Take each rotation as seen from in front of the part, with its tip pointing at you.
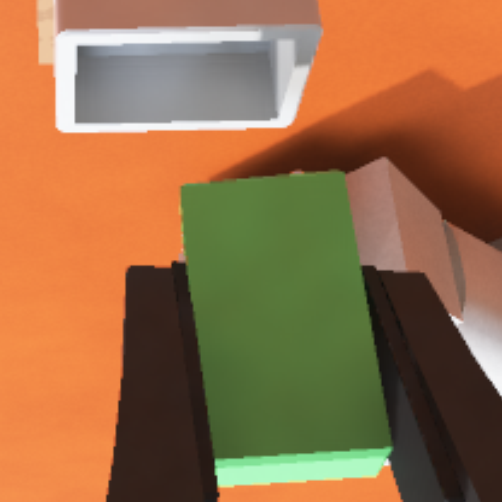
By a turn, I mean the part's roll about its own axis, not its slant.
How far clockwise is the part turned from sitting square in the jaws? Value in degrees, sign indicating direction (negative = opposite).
+6
